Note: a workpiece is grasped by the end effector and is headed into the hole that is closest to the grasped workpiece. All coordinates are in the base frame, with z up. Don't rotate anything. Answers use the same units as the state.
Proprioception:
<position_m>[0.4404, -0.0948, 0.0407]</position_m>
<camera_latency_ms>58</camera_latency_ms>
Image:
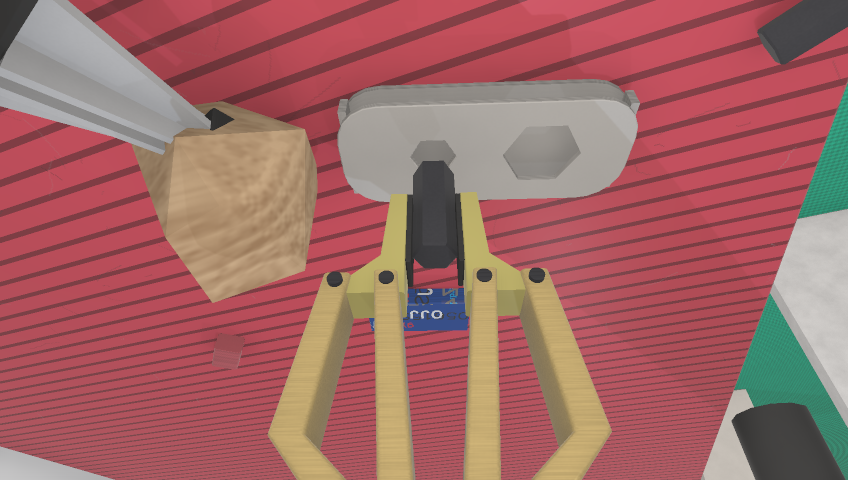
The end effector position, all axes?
[0.4404, -0.0948, 0.0407]
